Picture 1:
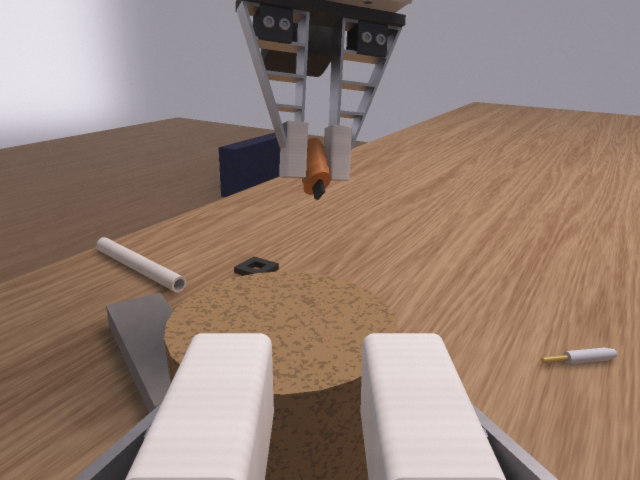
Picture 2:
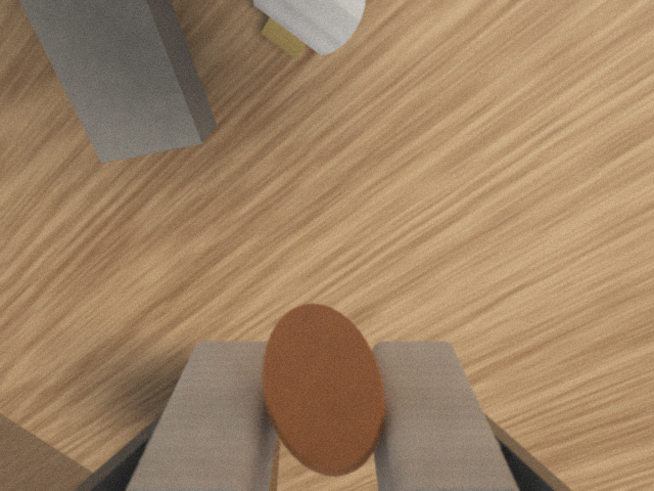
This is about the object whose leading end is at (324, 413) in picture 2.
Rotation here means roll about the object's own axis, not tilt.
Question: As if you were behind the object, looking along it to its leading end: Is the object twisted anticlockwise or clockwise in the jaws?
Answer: anticlockwise

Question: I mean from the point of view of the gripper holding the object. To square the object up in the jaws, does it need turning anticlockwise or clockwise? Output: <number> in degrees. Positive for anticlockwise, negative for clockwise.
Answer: -15.1

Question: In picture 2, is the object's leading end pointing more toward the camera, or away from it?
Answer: away

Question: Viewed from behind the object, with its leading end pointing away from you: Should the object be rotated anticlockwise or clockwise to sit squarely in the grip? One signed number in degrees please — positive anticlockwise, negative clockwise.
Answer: -15.1
